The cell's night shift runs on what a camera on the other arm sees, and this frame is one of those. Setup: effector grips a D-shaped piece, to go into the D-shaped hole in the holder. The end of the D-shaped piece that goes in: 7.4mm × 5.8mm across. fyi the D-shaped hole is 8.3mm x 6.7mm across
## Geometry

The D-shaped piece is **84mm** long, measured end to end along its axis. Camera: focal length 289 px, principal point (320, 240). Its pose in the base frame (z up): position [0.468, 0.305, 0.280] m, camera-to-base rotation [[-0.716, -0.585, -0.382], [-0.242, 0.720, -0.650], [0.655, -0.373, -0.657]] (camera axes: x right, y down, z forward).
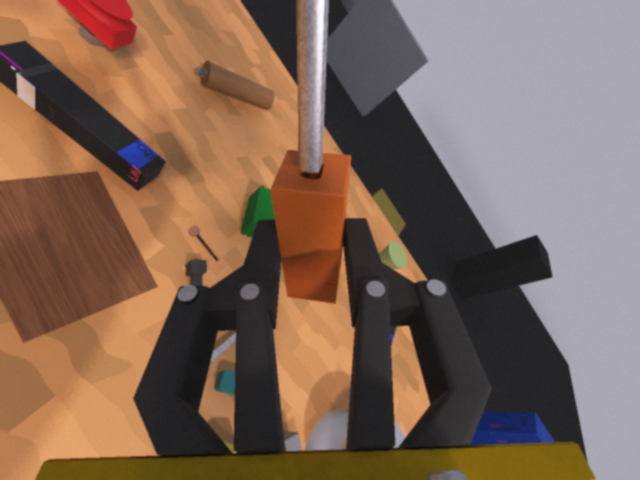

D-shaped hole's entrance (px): (313, 170)
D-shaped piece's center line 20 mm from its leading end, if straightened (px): (310, 84)
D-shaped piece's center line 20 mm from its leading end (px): (314, 80)
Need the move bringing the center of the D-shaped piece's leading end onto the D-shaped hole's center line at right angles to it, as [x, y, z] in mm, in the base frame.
[0.3, -2.0, -0.2]
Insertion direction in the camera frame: [0.00, 0.67, 0.74]
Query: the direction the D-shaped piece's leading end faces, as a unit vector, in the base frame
[-0.67, 0.18, -0.72]
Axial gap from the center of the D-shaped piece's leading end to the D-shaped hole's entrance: 0.24 cm
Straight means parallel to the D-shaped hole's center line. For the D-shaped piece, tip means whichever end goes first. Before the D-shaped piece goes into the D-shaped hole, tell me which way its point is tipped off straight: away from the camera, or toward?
Toward
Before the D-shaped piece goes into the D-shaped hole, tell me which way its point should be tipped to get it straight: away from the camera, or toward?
Away
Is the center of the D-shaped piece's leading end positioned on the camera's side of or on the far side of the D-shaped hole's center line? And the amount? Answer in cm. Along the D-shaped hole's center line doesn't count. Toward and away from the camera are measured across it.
0.20 cm to the camera's side
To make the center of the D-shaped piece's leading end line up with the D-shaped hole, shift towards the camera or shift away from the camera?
Away
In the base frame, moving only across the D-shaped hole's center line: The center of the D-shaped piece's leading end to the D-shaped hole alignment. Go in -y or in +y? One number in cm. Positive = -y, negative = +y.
0.20
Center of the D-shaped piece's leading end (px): (312, 166)
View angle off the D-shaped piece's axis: 67 degrees
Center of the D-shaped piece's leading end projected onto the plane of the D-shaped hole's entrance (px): (312, 174)
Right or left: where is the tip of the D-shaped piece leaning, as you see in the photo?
left
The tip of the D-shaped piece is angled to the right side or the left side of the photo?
It is angled to the left side.
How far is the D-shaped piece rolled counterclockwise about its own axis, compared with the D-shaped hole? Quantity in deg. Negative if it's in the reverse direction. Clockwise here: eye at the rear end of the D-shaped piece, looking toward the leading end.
0
